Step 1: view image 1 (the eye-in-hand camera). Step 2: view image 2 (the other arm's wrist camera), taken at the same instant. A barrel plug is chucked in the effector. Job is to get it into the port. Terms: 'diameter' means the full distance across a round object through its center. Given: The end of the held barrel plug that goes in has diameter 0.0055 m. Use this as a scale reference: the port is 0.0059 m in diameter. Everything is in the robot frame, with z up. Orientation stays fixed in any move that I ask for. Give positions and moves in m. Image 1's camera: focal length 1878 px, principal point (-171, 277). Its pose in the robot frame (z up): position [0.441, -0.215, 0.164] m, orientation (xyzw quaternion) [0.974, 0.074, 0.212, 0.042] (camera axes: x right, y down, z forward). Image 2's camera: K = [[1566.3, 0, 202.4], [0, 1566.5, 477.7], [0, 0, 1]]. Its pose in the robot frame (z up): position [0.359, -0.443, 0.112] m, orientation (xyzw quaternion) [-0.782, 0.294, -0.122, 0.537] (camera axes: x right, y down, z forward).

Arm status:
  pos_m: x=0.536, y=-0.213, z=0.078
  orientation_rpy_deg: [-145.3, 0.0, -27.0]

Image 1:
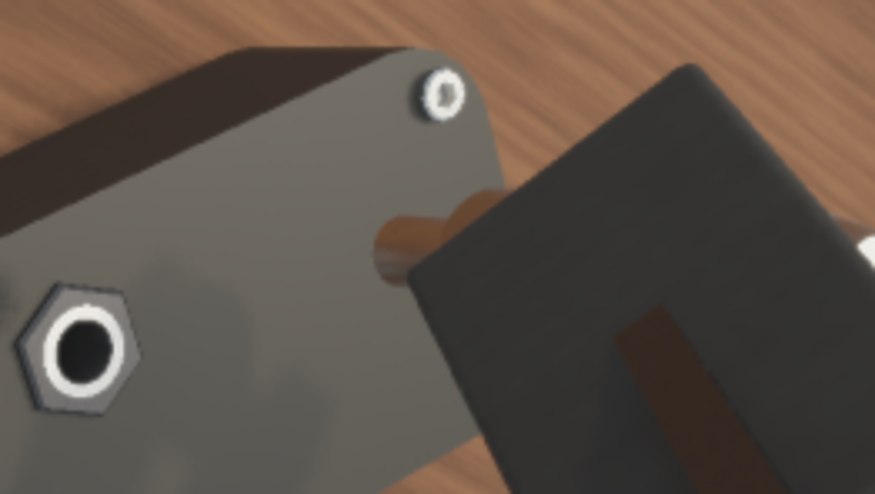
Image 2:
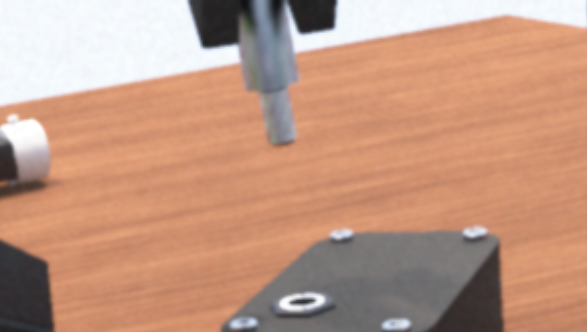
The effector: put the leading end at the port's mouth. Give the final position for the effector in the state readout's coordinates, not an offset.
x=0.527, y=-0.226, z=0.052
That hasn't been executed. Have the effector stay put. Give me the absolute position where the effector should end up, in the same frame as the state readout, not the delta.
x=0.536, y=-0.213, z=0.078
